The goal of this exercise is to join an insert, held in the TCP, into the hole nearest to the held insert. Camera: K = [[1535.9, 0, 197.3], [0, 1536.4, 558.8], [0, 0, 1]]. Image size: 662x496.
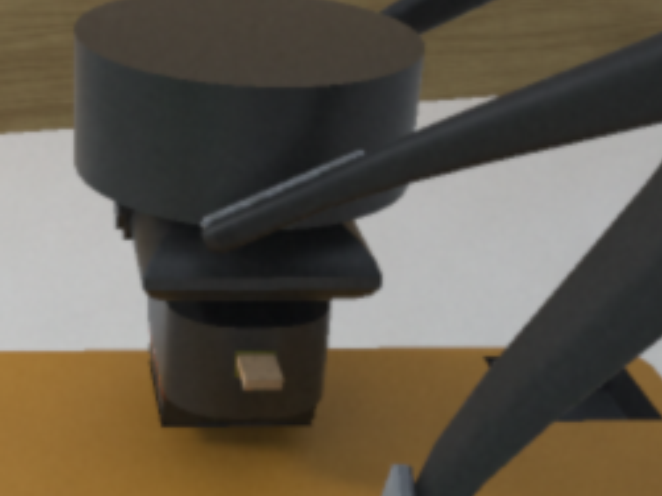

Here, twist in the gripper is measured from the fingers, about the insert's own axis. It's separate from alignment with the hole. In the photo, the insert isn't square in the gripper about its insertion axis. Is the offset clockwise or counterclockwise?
Counterclockwise
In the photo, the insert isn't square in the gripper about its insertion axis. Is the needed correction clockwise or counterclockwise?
Clockwise
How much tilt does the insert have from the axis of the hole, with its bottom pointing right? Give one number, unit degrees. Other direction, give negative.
0
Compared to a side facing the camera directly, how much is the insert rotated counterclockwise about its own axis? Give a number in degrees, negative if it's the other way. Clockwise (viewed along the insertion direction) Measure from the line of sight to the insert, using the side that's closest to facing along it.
9
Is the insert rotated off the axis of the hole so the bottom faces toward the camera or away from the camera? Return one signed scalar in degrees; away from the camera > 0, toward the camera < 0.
0
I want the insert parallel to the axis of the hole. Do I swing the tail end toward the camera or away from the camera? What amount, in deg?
0°
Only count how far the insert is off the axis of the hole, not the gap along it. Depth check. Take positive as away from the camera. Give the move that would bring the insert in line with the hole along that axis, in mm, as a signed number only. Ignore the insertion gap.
+5.2
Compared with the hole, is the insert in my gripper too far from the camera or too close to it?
It's too close to the camera.
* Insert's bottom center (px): [228, 390]
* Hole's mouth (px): [227, 391]
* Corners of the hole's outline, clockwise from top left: [148, 359], [288, 358], [312, 425], [161, 427]
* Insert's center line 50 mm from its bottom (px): [244, 110]
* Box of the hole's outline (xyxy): [148, 358, 312, 427]
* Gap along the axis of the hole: 2.9 mm
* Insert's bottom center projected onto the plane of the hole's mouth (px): [228, 404]
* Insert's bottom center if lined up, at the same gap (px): [228, 377]
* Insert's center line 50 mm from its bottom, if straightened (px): [245, 110]
